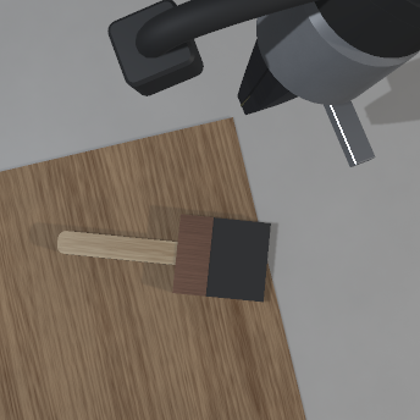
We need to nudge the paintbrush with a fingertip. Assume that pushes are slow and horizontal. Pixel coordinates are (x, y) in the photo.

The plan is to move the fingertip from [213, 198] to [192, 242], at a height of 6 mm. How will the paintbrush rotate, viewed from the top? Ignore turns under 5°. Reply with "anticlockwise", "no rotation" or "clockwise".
no rotation
